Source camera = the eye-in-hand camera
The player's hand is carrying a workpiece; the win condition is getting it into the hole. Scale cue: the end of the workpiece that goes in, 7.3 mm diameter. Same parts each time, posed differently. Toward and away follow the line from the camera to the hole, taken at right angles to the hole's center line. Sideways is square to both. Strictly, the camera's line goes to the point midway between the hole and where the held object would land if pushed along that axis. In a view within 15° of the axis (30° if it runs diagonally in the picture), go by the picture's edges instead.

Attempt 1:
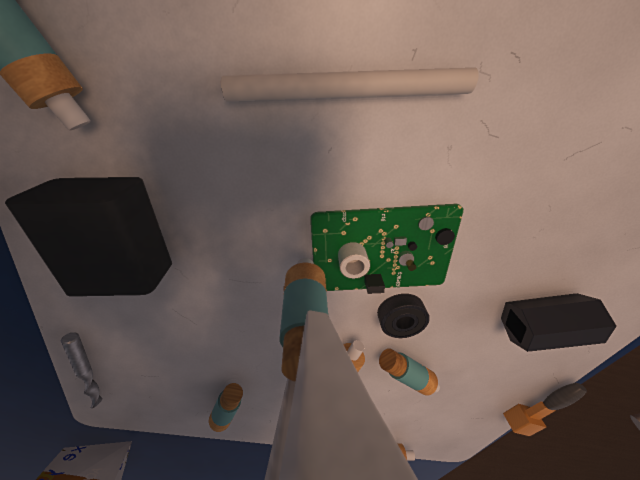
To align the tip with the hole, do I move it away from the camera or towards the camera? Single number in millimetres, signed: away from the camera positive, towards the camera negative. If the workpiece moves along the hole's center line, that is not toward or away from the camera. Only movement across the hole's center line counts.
5.6
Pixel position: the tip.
[305, 264]
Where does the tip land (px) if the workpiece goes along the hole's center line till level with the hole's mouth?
[305, 262]

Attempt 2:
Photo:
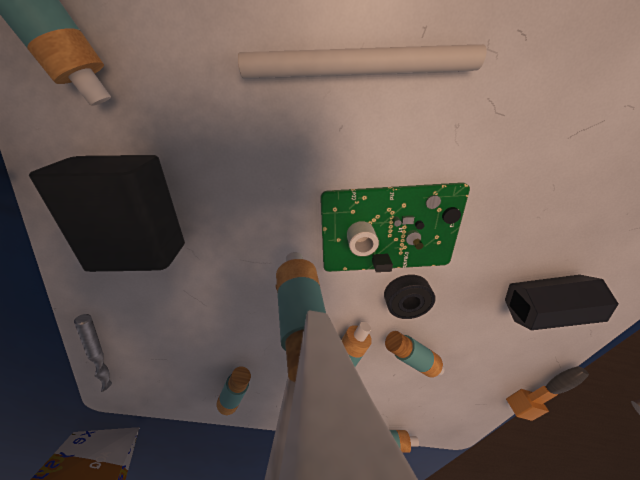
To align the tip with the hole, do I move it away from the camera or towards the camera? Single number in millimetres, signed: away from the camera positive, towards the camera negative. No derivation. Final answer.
4.6
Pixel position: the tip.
[294, 258]
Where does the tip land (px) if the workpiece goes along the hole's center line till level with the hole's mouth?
[294, 245]

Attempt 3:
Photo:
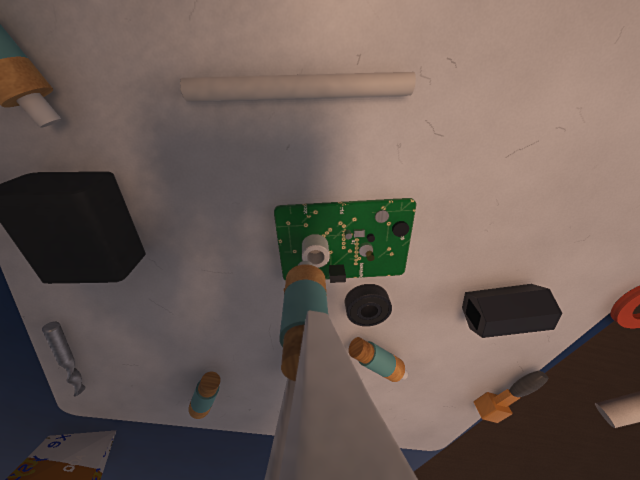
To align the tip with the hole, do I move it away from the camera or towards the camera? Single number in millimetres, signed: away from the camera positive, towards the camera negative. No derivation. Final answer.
2.5
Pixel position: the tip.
[305, 267]
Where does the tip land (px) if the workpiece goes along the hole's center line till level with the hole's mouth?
[305, 253]

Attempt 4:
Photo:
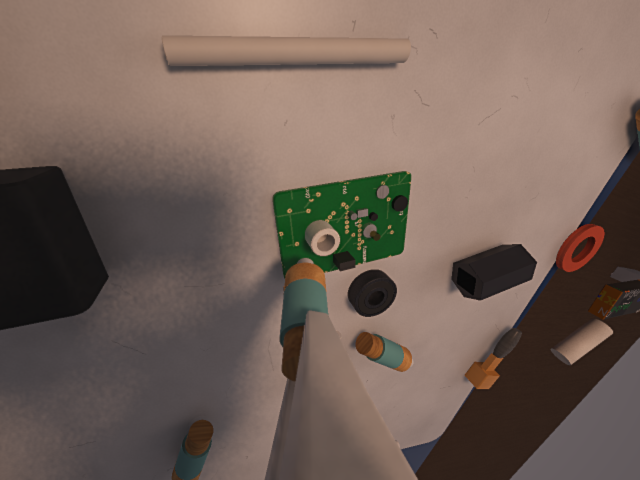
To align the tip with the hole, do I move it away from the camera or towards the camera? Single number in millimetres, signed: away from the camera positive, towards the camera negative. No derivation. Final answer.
-2.4
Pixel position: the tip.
[305, 264]
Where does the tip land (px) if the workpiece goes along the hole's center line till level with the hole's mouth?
[304, 263]

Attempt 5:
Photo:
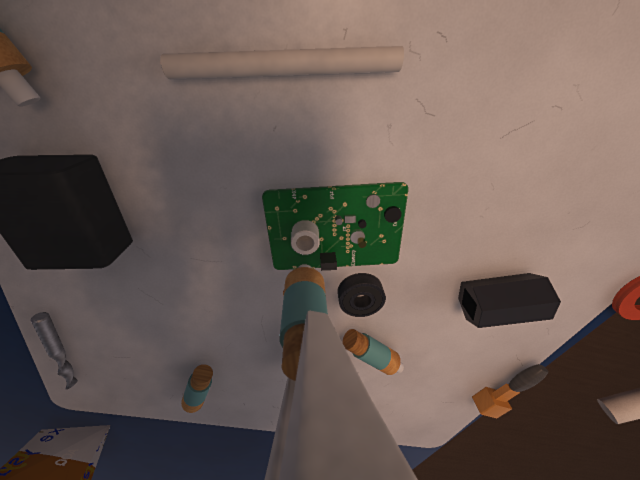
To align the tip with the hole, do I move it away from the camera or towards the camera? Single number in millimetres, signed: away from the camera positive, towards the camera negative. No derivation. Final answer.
-6.9
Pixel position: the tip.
[304, 271]
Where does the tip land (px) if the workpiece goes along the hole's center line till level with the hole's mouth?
[304, 255]
